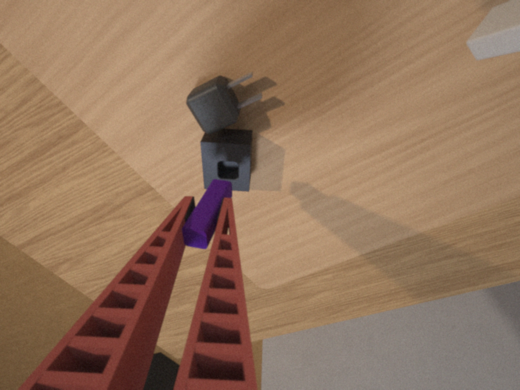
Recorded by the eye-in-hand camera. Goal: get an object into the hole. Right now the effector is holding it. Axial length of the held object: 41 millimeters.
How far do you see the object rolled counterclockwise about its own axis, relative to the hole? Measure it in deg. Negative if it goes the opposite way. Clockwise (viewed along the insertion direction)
1
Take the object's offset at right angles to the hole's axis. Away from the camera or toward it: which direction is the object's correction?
Away from the camera.
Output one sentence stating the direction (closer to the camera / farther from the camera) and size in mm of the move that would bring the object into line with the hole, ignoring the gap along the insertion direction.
Move it 4 mm farther from the camera.
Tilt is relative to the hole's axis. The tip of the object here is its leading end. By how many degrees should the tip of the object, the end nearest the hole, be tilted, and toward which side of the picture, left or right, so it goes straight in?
9° to the left
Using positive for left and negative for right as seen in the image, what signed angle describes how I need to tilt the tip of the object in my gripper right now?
9°
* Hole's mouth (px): (228, 170)
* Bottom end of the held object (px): (222, 188)
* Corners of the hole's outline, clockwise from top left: (217, 161), (238, 162), (238, 179), (218, 178)
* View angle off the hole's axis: 33°
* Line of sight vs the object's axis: 39°
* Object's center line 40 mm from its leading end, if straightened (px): (209, 239)
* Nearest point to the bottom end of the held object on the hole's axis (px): (222, 194)
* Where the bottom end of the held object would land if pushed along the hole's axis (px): (228, 165)
